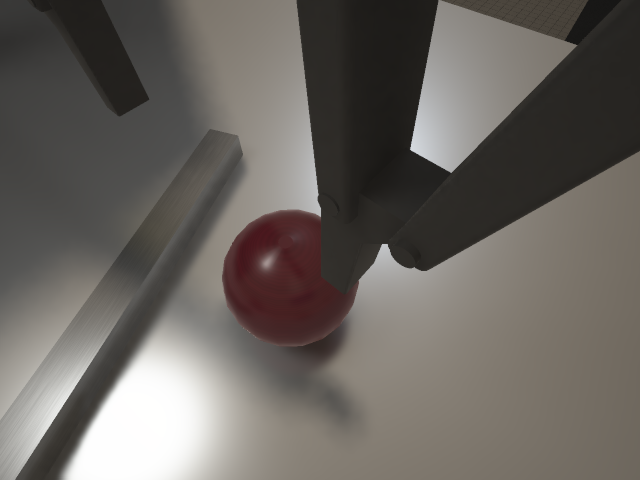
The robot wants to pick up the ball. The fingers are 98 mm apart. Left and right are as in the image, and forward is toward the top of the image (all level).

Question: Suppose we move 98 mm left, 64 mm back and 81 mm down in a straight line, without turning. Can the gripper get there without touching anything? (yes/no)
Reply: yes
